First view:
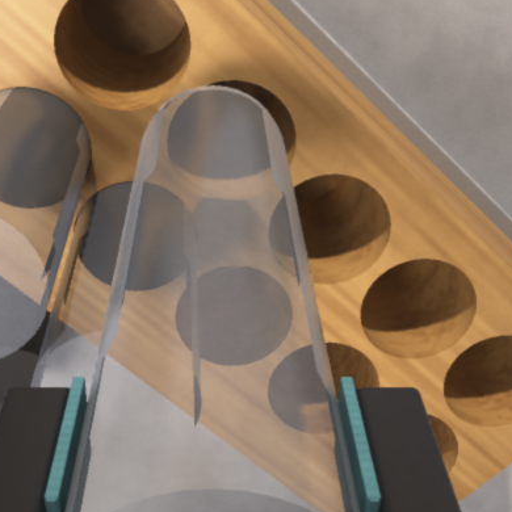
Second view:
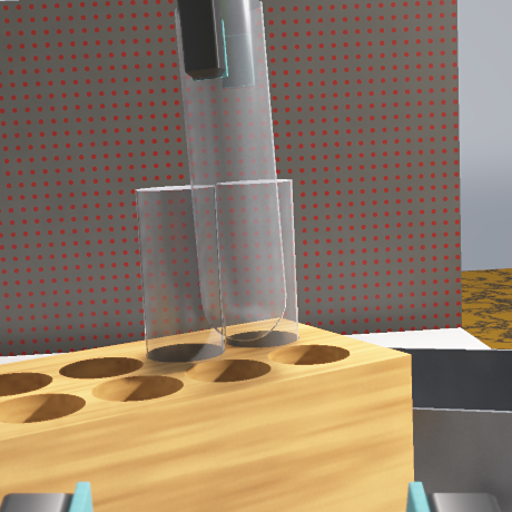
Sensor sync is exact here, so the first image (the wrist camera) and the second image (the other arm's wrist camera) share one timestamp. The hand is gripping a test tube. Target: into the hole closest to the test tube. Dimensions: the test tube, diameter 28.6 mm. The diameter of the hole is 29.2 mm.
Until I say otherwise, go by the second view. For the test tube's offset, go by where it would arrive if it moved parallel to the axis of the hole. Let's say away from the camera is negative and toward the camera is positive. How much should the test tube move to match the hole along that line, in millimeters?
+2.6 mm
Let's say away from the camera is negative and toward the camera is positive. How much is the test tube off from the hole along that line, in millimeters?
-2.6 mm
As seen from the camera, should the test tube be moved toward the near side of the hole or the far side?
near
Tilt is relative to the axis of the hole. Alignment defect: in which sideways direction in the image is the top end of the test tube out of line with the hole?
Left
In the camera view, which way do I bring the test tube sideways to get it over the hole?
To the left
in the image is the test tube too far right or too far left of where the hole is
too far right
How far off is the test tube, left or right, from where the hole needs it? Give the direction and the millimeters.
7.2 mm right
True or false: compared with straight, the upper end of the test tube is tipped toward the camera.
False
